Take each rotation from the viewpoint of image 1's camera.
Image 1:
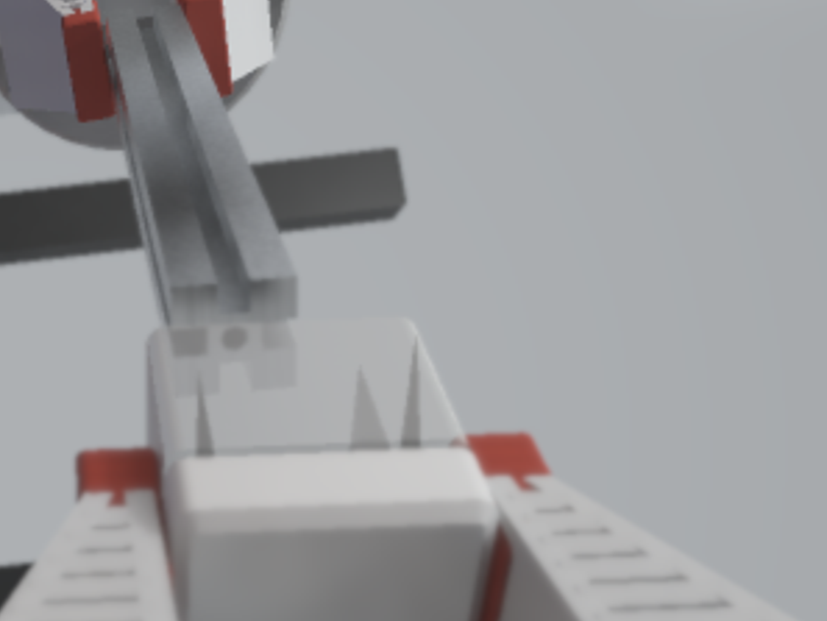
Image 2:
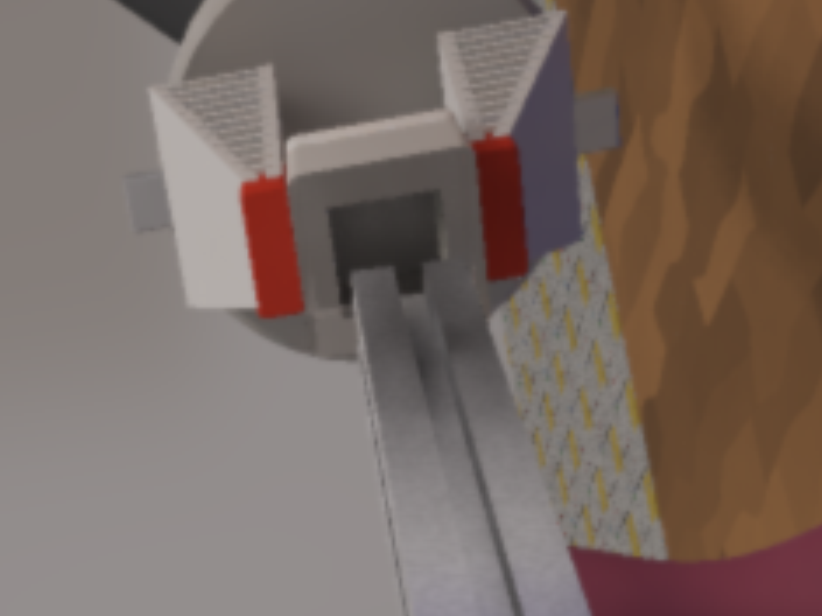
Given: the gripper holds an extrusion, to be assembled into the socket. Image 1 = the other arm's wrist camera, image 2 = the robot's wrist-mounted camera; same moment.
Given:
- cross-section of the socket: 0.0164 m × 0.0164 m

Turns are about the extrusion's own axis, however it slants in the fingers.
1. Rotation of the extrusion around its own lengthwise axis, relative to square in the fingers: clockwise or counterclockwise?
clockwise

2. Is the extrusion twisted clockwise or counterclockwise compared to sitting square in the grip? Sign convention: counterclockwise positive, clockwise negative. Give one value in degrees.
-5
